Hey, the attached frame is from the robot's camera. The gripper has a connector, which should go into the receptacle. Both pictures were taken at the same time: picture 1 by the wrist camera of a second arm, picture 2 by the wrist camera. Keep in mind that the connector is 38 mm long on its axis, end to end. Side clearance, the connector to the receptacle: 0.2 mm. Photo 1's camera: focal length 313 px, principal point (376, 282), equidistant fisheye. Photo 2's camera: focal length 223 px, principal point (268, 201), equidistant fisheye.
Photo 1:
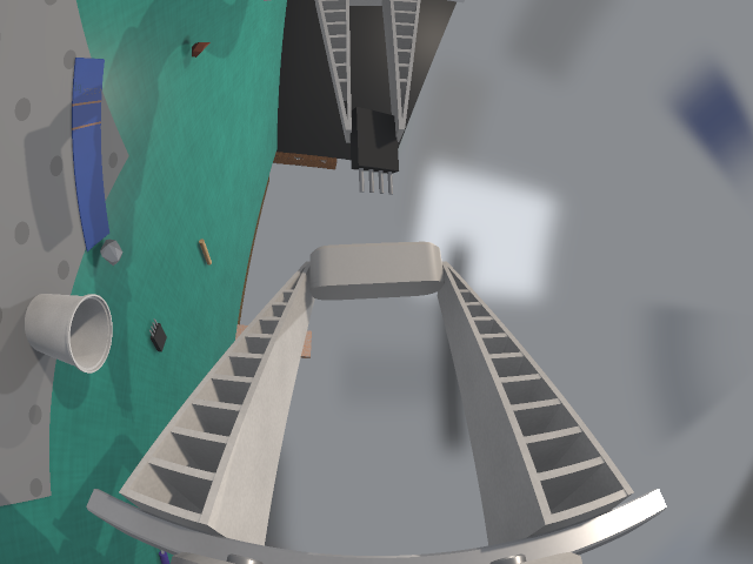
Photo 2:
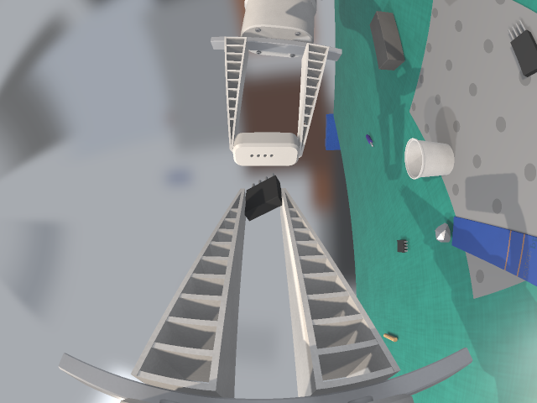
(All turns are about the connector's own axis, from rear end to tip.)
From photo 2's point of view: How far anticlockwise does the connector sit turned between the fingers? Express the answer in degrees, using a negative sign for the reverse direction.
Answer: 29.7

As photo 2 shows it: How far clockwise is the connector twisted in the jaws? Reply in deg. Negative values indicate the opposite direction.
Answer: -29.7

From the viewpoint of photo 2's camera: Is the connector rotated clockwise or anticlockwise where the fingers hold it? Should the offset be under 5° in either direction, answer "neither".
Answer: anticlockwise

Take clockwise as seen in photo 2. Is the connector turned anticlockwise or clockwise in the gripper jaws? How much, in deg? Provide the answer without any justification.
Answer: anticlockwise, 29.7°
